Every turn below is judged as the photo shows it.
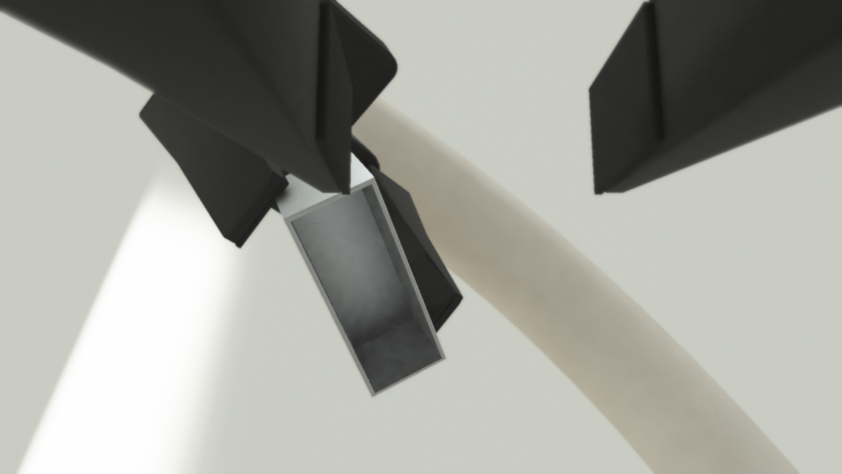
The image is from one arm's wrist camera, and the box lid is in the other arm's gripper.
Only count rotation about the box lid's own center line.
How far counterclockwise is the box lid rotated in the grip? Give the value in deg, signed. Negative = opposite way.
-30
